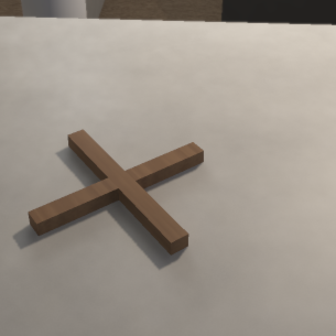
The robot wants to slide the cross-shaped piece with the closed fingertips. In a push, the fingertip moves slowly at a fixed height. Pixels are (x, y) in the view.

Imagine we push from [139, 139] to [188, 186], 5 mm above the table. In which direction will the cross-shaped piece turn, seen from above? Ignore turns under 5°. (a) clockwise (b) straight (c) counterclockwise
a
